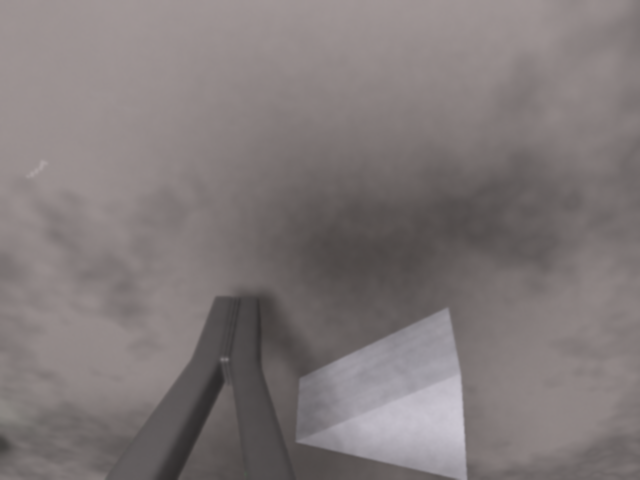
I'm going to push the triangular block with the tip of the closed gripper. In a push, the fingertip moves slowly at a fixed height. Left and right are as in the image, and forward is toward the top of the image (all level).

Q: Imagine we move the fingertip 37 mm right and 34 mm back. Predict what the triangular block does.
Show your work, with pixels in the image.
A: The push goes from (238, 310) to (388, 397).
In the image, it goes mostly right.
The center of mass is at (403, 402). Projected to the push's height, it's at (403, 407).
The push's line passes through the center of mass.
Pushing right, through the center of mass, slides it with almost no turn.
Answer: It slides along with almost no turn.
